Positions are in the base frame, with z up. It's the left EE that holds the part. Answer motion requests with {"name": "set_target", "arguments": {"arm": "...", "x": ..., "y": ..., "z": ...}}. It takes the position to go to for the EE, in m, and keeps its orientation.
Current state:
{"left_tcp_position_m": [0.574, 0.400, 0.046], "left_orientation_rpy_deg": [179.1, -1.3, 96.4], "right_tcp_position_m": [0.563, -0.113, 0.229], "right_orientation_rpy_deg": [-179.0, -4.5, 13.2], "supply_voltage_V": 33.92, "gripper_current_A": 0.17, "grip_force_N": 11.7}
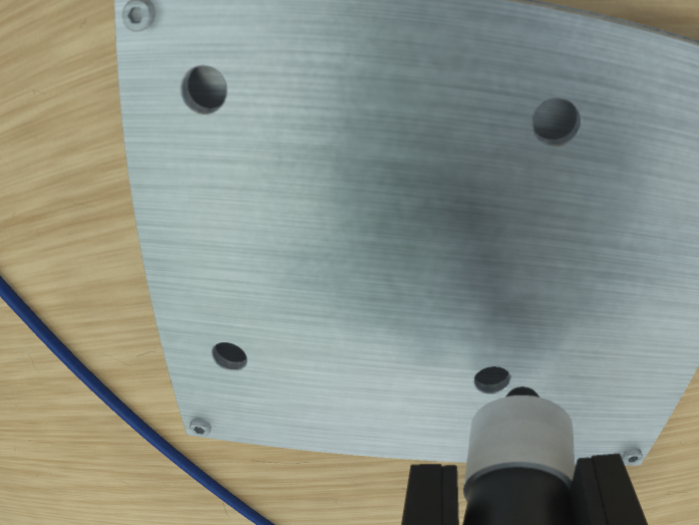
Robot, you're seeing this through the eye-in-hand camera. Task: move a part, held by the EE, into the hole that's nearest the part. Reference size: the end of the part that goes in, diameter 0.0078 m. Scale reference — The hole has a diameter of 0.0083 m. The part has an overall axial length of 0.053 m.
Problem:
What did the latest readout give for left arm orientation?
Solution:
[179.1, -1.3, 96.4]

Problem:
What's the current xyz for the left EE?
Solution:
[0.574, 0.400, 0.046]

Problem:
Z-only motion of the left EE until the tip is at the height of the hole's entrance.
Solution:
{"name": "set_target", "arguments": {"arm": "left", "x": 0.574, "y": 0.400, "z": 0.036}}

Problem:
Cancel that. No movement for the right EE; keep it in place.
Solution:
{"name": "set_target", "arguments": {"arm": "right", "x": 0.563, "y": -0.113, "z": 0.229}}
